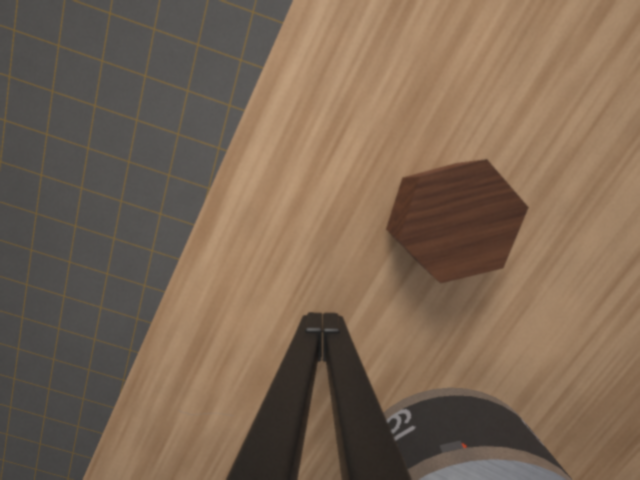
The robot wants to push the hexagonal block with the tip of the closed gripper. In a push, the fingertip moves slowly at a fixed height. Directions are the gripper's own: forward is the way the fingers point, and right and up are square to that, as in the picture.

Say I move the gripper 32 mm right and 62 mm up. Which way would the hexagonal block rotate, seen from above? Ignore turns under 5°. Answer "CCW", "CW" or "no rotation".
CW
